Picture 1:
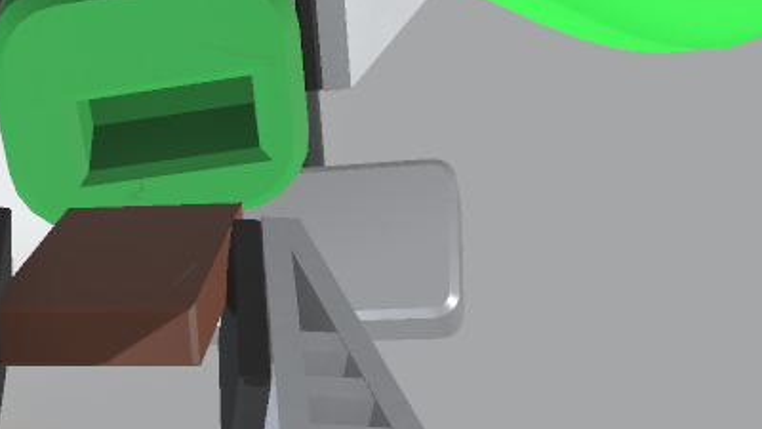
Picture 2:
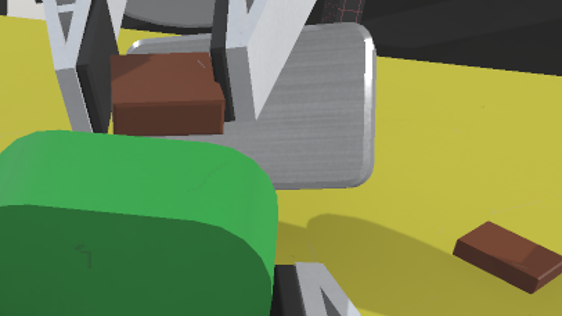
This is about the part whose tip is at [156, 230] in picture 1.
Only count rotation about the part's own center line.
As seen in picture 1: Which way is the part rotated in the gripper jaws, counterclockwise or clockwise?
Counterclockwise
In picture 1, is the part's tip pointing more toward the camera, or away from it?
Away
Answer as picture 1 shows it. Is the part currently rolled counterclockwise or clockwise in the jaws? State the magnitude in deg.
Counterclockwise, 9°
